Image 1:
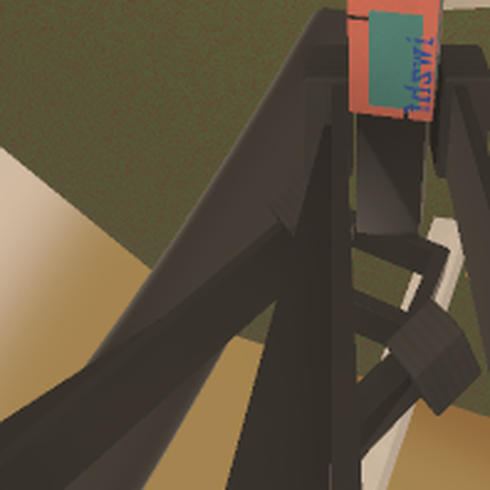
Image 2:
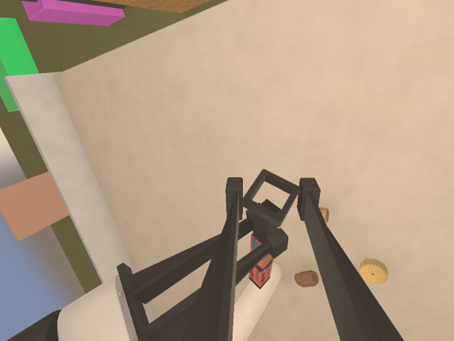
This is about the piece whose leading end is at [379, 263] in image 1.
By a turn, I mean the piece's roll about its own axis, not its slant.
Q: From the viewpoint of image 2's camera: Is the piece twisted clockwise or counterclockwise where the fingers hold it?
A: Clockwise

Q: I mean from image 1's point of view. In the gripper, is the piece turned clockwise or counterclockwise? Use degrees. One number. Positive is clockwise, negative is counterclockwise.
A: -31.0

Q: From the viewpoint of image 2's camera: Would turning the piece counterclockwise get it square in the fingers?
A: Yes
